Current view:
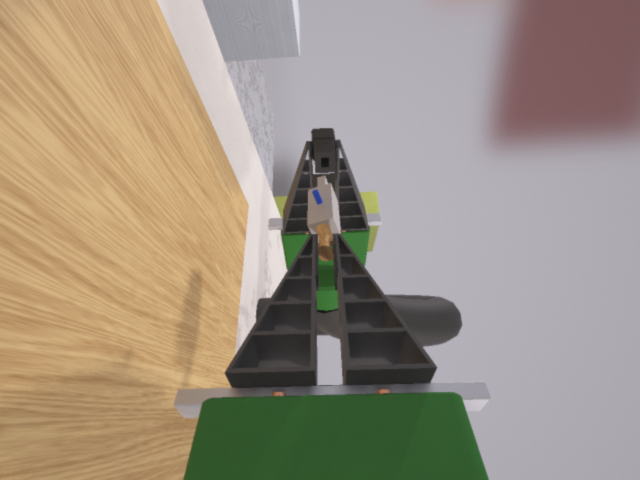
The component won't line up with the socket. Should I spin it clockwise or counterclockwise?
Spin it 18° clockwise.

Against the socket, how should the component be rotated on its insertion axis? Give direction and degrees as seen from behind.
Clockwise 18°

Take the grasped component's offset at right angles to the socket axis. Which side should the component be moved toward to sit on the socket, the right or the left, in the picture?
right

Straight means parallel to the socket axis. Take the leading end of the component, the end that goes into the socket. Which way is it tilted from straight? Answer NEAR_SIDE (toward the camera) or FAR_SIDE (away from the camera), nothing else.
FAR_SIDE

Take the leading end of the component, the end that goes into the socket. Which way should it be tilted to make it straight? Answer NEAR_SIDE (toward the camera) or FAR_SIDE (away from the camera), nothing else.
NEAR_SIDE

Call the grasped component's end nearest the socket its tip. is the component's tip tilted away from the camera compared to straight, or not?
yes

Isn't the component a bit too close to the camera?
No

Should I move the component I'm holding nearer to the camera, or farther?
I should move it nearer.

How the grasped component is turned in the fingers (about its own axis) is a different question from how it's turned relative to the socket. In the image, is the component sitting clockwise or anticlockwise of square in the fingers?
anticlockwise

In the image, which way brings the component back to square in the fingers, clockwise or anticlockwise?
clockwise

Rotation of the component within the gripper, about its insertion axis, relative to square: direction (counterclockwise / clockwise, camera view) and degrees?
counterclockwise, 18°
